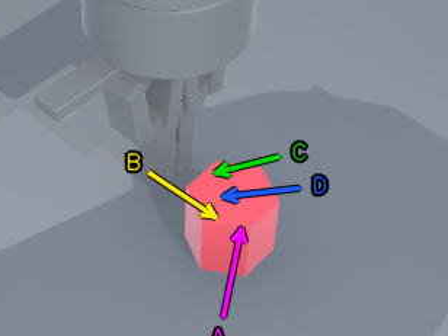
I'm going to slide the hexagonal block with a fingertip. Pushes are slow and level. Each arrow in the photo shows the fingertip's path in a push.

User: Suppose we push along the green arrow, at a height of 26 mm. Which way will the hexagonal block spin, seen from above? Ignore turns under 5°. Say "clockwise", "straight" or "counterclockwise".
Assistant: counterclockwise
